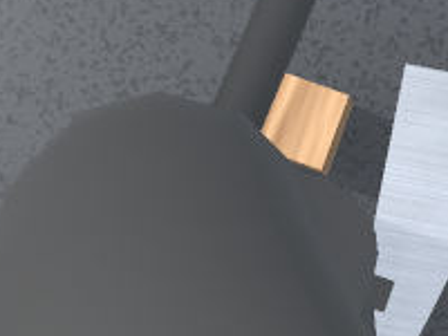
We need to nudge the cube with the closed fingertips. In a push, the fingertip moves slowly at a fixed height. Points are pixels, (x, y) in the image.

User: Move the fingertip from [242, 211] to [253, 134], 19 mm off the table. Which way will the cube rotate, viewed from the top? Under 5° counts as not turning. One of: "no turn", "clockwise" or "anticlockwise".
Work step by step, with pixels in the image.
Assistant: In the image, it goes mostly up.
The center of mass is at [301, 123].
The push's line passes left of the center of mass.
Pushing up, left of the center of mass, turns it clockwise.
Answer: clockwise
